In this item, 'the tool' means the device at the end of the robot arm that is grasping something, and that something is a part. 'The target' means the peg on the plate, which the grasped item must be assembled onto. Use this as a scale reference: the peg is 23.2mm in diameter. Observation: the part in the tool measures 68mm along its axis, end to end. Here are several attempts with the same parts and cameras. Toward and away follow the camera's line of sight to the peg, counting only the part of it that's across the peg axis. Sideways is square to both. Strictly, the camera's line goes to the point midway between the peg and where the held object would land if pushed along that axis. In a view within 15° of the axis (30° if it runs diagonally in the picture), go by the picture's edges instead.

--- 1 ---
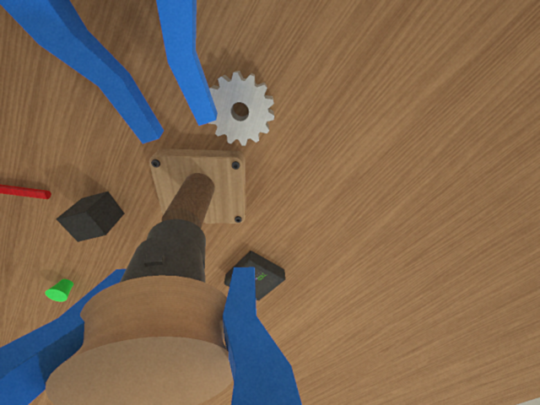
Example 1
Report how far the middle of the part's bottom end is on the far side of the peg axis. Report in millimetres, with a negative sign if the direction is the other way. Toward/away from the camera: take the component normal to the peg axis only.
0.4
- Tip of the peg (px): (181, 224)
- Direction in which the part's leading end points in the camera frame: [-0.20, -0.54, 0.82]
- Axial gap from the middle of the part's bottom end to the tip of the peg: 13.2 mm

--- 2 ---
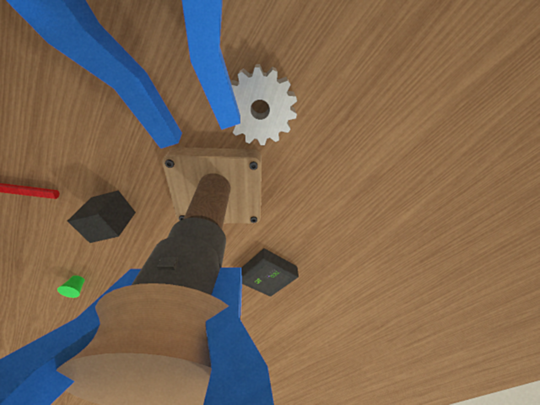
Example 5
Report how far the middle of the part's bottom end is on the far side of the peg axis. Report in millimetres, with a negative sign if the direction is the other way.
0.0
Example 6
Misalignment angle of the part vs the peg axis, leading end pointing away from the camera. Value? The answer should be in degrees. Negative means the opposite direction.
0
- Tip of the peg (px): (201, 230)
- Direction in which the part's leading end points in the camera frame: [-0.02, -0.59, 0.80]
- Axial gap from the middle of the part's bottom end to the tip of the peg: 6.0 mm

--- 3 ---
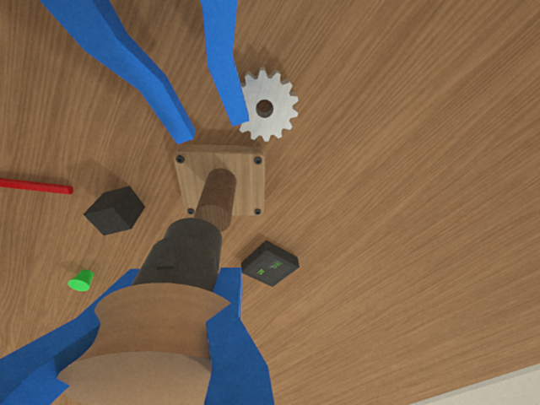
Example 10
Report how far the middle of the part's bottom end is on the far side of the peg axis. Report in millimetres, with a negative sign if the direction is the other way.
-0.7
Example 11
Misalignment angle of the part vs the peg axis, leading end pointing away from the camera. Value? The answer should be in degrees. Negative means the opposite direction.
1
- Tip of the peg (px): (212, 219)
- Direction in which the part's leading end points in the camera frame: [-0.07, -0.59, 0.80]
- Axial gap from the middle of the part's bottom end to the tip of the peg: 19.5 mm

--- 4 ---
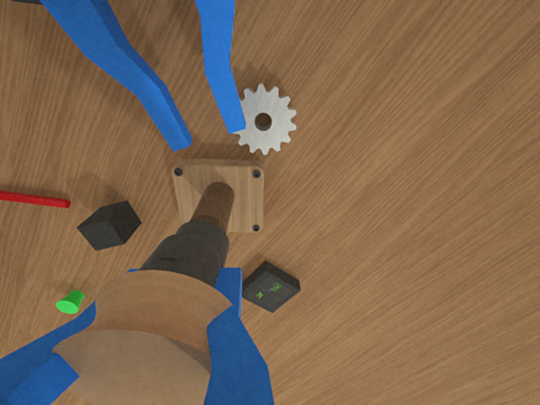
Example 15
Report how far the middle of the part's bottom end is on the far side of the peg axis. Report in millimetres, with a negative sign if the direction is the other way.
-0.1
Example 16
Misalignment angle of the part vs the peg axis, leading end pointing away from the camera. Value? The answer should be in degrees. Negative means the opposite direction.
-1
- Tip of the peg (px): (206, 231)
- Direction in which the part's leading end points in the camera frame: [0.02, -0.49, 0.87]
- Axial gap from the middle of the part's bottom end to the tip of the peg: 10.6 mm
